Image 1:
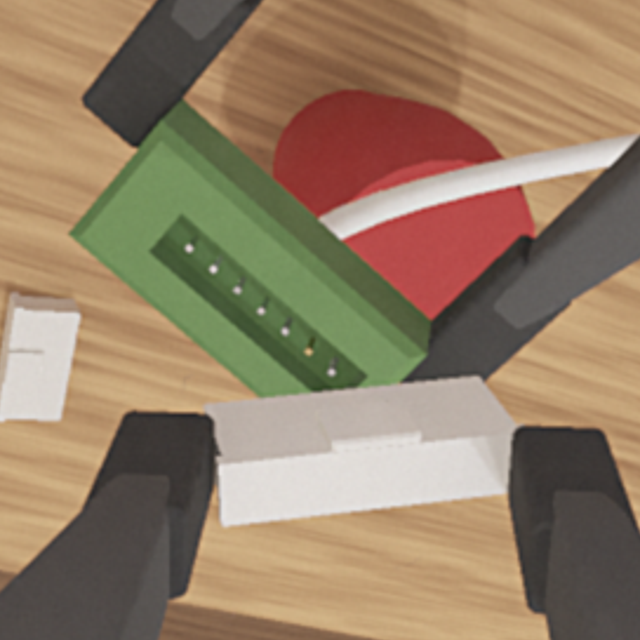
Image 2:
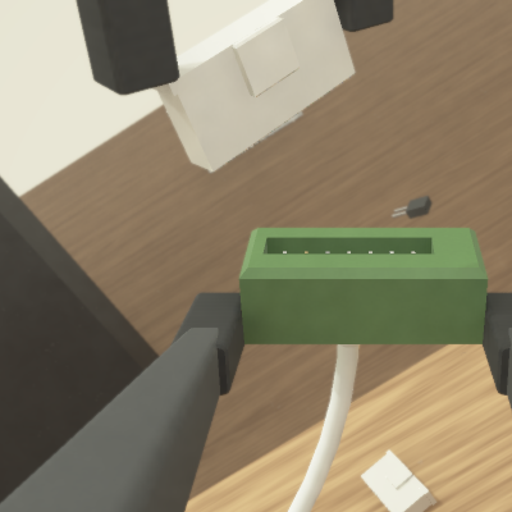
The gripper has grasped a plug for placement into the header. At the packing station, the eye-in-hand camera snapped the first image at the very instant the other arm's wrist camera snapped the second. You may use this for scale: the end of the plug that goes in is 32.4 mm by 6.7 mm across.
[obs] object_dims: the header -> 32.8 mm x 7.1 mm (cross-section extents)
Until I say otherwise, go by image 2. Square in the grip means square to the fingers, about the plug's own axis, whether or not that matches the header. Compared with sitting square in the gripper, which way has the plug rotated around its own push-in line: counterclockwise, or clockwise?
It has rotated counterclockwise, by 2.2 degrees.
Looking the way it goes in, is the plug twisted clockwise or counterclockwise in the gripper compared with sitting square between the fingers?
It's twisted counterclockwise in the gripper.
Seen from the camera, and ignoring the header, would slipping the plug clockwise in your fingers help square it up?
Yes
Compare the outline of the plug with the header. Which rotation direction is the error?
Counterclockwise
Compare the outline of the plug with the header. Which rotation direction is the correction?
Clockwise
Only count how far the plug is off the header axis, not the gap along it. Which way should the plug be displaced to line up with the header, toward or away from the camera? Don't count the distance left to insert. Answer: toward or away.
away
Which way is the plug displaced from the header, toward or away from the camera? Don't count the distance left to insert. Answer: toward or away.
toward
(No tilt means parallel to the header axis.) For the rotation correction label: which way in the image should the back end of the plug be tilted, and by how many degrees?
Right, 16.0°
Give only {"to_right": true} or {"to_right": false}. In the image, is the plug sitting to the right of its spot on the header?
{"to_right": false}
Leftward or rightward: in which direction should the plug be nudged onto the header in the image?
Rightward
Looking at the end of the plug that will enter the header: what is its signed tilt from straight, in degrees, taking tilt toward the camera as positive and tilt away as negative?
-9.8°
